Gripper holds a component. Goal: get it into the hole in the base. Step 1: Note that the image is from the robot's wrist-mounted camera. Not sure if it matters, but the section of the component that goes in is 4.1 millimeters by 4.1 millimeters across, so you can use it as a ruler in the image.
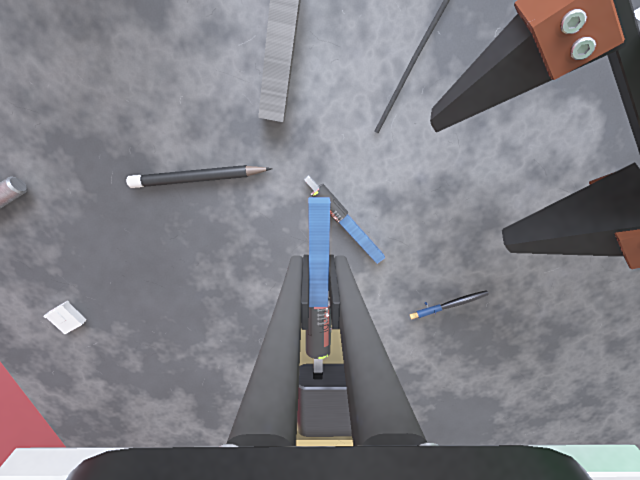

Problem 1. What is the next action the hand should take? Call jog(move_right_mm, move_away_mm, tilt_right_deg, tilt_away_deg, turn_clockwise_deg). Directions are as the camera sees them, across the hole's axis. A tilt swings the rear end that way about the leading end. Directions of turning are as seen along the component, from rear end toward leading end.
jog(0.0, 0.0, 0, 0, 0)
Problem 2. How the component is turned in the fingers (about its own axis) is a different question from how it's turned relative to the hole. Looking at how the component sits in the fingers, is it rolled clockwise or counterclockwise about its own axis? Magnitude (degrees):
Unclear from this view: somewhere between 30 degrees clockwise and 6 degrees counterclockwise. I'd look again from closer, or from another side.
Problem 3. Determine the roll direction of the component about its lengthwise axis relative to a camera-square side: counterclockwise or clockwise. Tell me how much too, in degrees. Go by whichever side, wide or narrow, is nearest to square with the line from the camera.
Can't tell exactly from this view: somewhere between 24 degrees clockwise and 13 degrees counterclockwise. A closer look or another angle would help.
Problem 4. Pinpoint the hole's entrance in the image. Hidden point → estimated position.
x=317, y=375
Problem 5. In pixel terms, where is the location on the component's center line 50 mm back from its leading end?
x=318, y=278
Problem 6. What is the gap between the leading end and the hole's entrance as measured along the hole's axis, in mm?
3.9 mm
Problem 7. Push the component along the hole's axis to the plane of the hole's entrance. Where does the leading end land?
x=317, y=375
